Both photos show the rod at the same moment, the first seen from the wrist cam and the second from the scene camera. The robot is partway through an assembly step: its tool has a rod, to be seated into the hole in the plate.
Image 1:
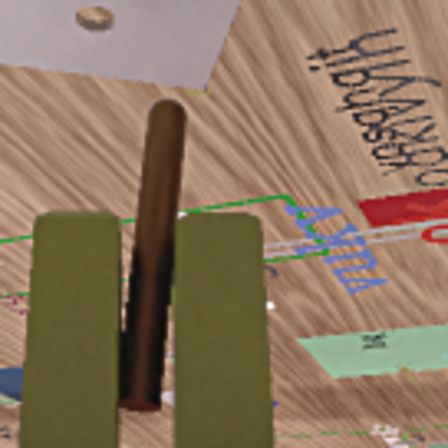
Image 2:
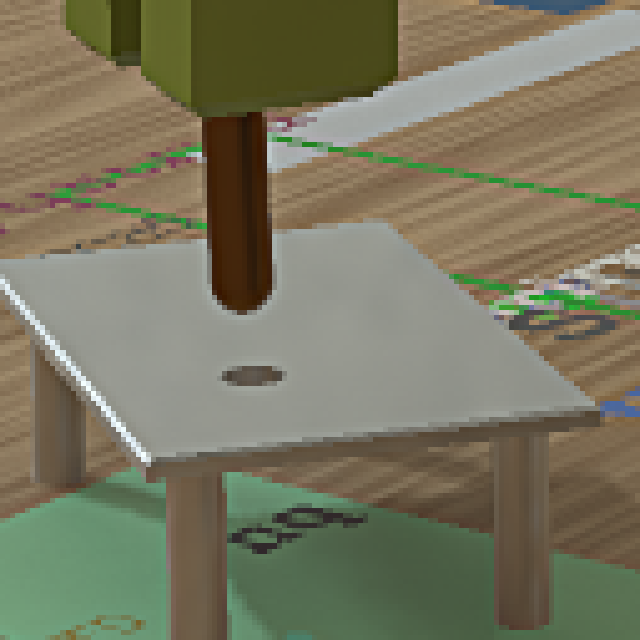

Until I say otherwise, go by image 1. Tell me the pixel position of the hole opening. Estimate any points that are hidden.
[95, 19]
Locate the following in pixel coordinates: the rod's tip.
[169, 101]
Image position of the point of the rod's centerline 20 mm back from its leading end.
[155, 236]
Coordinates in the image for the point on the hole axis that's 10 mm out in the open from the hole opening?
[90, 80]
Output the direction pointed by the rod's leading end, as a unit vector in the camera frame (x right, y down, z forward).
[0.10, -0.87, 0.49]
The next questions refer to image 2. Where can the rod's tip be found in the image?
[243, 312]
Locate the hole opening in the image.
[252, 375]
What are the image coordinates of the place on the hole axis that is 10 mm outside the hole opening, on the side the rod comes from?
[250, 263]
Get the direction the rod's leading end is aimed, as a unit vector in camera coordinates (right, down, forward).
[0.04, 0.99, 0.13]
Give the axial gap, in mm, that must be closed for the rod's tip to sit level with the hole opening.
9.2 mm
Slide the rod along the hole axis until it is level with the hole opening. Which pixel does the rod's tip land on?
[245, 419]
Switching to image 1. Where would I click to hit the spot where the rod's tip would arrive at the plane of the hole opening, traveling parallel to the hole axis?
[171, 45]
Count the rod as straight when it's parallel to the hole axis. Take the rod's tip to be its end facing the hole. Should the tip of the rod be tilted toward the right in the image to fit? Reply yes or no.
no
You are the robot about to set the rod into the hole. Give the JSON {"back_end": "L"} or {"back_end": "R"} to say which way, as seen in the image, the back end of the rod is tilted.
{"back_end": "L"}
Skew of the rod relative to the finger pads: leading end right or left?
right
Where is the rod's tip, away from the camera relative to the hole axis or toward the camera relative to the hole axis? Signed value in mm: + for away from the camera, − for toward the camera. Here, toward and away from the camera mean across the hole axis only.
5.0
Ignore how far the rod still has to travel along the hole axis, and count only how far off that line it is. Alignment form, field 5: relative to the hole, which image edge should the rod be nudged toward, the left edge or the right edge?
Left edge
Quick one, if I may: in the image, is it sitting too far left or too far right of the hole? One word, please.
right
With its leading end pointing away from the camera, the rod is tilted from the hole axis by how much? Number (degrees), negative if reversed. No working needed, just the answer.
-1
